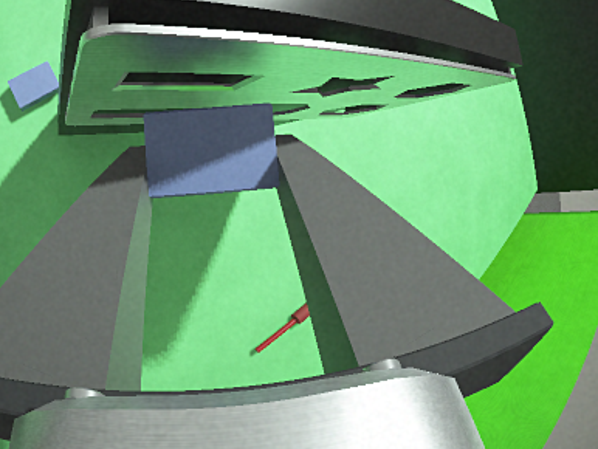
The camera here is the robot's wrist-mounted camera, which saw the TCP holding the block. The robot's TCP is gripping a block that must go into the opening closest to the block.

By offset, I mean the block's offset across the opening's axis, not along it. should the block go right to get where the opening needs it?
no
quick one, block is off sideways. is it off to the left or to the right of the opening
to the right
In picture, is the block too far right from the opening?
Yes
